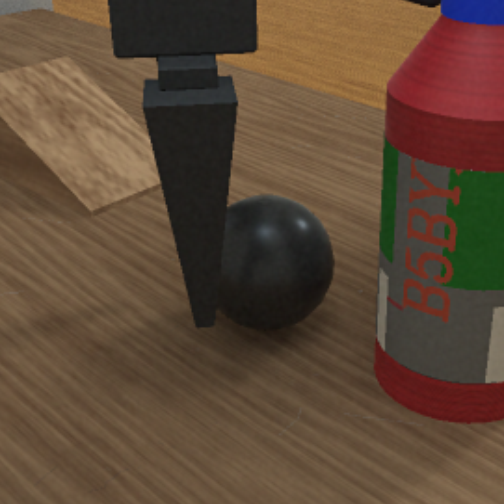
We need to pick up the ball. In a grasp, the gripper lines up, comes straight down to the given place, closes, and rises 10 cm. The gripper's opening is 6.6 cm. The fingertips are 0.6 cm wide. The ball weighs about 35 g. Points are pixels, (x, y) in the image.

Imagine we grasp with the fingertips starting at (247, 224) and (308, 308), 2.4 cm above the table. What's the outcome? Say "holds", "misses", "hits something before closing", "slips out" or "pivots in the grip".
holds
